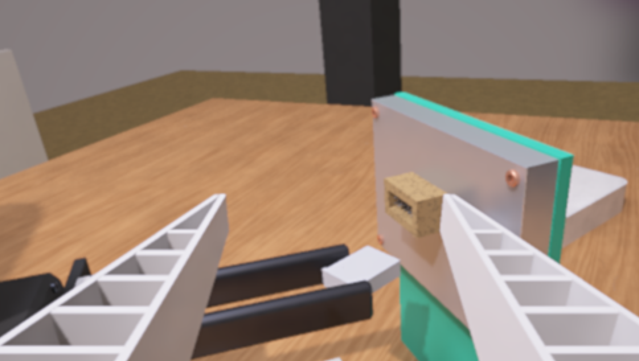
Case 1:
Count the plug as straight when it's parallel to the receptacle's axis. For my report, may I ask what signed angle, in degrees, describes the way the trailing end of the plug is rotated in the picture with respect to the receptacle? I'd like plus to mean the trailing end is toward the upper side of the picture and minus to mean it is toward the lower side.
-11°

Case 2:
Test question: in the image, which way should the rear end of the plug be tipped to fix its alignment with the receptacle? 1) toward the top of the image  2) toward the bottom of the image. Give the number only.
1

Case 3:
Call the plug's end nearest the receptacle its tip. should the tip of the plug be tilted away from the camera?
no

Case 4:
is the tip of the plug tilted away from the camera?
yes

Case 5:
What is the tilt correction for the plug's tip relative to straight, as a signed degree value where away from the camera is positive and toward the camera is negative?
-17°

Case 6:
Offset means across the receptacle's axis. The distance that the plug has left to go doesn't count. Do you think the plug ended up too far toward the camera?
No

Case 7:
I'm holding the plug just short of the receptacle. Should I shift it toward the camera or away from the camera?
I should shift it toward the camera.

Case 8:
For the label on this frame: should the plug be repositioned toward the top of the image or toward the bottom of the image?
Top

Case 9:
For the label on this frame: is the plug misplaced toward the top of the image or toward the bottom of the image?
Bottom

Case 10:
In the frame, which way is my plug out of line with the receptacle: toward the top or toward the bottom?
bottom
